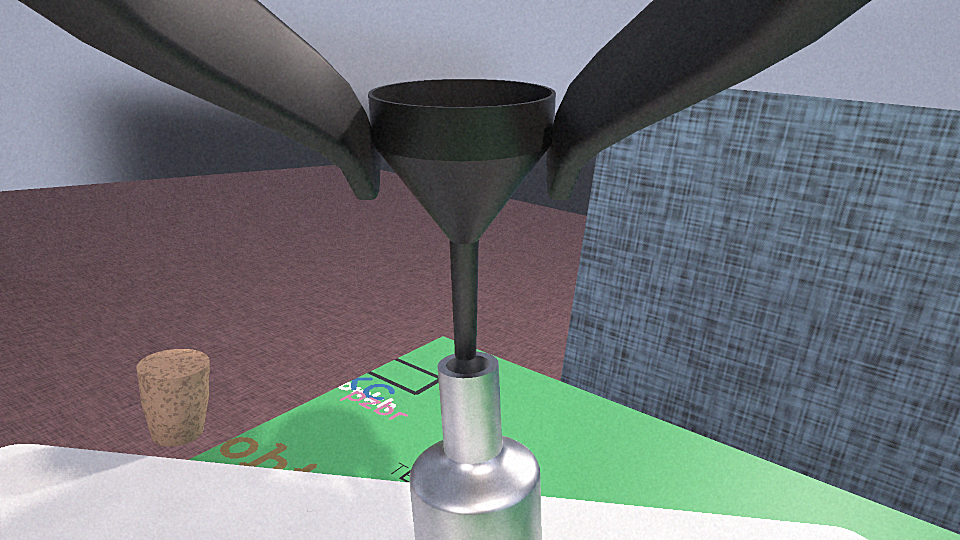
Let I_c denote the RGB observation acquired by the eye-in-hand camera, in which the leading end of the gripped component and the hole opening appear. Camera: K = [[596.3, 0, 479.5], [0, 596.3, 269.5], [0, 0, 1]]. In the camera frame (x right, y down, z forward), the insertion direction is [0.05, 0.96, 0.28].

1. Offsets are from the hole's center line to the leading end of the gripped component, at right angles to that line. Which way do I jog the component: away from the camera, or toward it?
toward
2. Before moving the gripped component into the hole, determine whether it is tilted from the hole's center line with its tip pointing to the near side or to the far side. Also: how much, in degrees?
Far side, 9°
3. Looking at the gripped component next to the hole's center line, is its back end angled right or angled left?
Right
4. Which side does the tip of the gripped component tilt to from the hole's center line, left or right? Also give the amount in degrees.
Left, 3°
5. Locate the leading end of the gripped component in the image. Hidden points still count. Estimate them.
(465, 354)
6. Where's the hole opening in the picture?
(467, 364)
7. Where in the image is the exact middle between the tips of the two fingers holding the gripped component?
(463, 175)
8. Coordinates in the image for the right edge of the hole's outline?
(489, 362)
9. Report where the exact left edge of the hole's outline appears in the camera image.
(446, 365)
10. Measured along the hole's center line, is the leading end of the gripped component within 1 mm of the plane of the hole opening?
Yes
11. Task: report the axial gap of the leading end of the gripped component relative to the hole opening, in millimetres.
0.6 mm
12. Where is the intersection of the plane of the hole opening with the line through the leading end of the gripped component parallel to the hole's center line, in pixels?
(465, 356)
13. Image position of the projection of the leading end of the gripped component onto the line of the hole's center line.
(467, 362)
